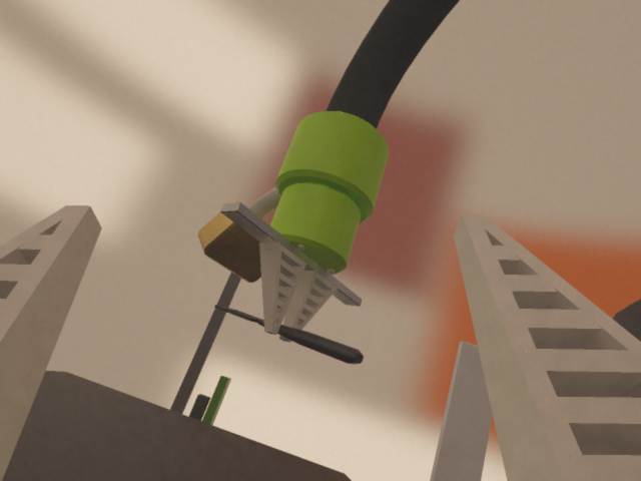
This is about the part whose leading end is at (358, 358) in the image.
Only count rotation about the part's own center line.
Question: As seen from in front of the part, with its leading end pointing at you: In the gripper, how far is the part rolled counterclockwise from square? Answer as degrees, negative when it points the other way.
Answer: 11
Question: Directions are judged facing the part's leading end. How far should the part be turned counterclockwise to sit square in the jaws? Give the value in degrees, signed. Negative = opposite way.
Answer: -11
